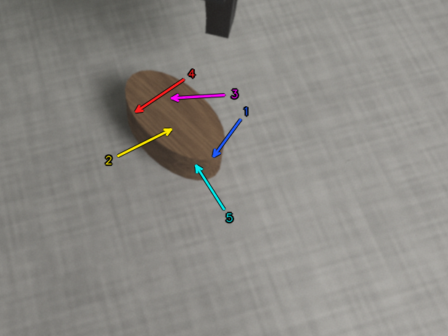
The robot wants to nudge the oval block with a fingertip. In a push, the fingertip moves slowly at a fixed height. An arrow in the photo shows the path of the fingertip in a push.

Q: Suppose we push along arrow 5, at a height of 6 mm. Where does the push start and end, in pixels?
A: From [223, 209] to [196, 165]

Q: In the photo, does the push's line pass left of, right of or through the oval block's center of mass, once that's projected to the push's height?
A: Through it

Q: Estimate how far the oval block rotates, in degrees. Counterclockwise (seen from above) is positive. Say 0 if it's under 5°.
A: 0
